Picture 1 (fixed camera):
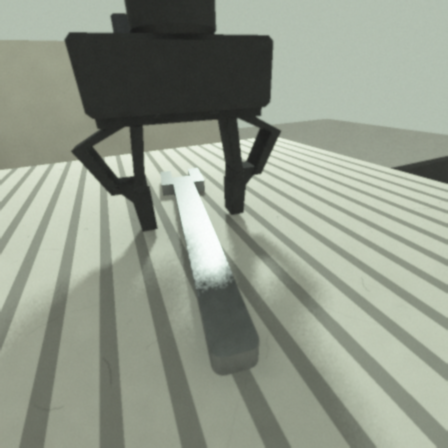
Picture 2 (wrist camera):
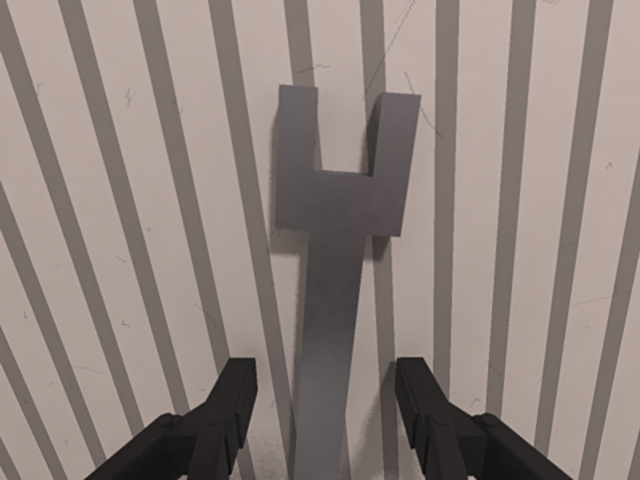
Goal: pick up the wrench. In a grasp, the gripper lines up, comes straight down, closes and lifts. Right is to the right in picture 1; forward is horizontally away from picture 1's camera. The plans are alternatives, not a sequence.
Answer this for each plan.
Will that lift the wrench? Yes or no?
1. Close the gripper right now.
Yes
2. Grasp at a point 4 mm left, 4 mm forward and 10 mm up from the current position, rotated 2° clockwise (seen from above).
No
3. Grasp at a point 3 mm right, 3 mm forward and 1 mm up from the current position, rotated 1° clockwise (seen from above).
Yes
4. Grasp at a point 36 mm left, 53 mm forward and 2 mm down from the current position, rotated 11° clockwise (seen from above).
No
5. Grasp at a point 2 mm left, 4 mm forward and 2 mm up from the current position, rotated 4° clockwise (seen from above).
Yes
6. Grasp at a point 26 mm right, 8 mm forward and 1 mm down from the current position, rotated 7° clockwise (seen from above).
No
